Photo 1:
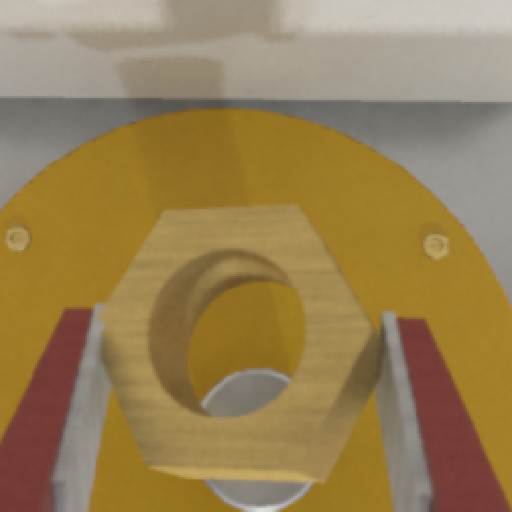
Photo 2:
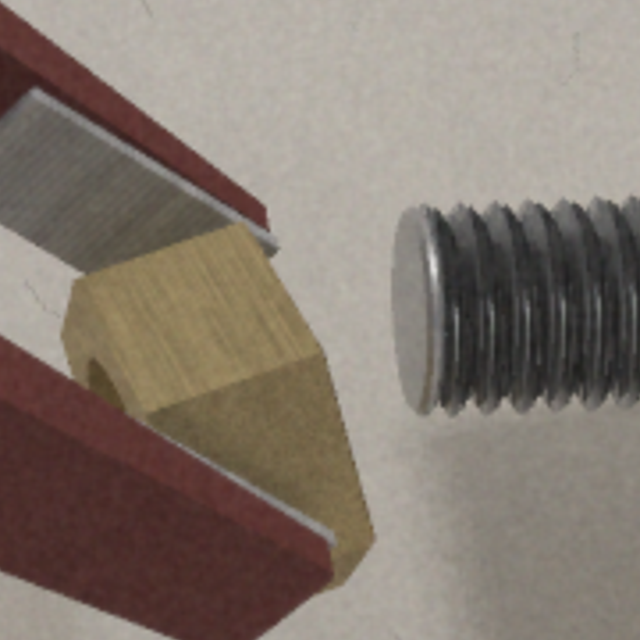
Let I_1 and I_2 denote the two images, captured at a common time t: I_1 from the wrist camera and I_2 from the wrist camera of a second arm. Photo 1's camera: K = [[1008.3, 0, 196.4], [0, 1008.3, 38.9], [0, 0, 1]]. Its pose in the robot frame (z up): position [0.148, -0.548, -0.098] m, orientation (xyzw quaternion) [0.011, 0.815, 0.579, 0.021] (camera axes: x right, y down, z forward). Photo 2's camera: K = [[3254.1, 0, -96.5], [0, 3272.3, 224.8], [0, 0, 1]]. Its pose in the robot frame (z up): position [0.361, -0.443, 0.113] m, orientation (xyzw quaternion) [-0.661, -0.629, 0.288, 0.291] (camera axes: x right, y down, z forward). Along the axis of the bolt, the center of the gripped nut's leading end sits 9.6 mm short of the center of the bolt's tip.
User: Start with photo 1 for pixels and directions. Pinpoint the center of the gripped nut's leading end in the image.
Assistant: [258, 355]
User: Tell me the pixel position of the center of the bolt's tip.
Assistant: [258, 439]
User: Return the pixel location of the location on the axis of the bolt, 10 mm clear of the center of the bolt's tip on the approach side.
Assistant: [260, 442]
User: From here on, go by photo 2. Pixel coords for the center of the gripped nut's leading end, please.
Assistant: [296, 404]
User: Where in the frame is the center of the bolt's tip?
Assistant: [408, 311]
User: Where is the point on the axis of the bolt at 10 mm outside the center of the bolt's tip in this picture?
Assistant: [300, 315]
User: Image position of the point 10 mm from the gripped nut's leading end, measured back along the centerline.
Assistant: [197, 439]
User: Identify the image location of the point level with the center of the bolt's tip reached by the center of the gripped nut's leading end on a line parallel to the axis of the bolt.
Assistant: [398, 400]
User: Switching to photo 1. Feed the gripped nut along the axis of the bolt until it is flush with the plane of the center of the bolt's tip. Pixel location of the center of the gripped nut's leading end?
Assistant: [257, 357]
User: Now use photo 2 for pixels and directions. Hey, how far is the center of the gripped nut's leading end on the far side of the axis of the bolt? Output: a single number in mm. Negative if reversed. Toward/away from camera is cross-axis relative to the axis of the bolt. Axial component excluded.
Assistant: 8
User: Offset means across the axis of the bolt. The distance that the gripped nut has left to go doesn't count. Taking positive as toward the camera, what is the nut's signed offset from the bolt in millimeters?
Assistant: -8 mm
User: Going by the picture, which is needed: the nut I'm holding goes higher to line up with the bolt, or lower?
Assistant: higher
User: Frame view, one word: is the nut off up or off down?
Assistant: down
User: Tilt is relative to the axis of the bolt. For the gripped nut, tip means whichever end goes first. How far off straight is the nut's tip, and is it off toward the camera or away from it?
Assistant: 5°, away from the camera
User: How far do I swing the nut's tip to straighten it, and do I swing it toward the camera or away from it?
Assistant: 5°, toward the camera
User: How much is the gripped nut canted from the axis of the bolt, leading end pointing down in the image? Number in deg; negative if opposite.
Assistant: -17
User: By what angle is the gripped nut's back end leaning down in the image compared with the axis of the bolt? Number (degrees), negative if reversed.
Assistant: 17
